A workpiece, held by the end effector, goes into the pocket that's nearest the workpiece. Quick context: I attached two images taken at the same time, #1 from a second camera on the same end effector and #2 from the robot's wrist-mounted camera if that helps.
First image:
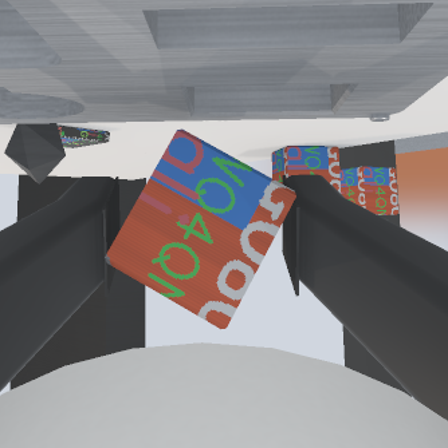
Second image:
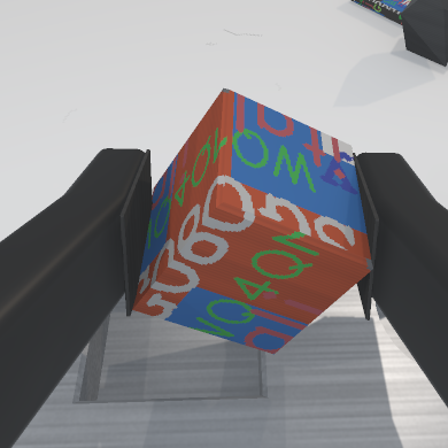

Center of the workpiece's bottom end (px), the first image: (235, 164)
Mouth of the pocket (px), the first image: (265, 102)
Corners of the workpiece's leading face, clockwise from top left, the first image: (182, 129), (294, 190), (281, 195), (185, 142)
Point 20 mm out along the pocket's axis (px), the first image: (268, 188)
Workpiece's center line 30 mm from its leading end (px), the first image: (170, 282)
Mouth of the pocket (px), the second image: (176, 312)
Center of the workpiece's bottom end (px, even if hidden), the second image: (208, 268)
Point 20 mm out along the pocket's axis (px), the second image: (169, 255)
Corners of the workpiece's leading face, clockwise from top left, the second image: (155, 194), (266, 236), (267, 351), (135, 309)
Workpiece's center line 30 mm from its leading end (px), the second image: (290, 176)
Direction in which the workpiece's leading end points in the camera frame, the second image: [-0.50, 0.67, 0.54]
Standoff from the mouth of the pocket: 14 mm
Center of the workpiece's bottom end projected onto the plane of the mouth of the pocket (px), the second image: (211, 308)
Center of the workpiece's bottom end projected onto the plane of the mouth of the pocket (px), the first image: (234, 103)

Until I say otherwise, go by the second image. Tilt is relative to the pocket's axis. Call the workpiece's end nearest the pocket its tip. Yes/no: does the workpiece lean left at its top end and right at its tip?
no

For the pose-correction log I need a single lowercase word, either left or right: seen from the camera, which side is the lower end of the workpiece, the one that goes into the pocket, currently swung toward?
left

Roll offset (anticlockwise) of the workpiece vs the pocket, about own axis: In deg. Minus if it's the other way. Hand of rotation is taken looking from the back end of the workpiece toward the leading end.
-3

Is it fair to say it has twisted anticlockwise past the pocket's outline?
No

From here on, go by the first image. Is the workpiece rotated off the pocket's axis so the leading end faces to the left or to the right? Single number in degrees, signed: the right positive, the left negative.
30

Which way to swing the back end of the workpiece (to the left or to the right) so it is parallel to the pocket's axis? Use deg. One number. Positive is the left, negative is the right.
-30
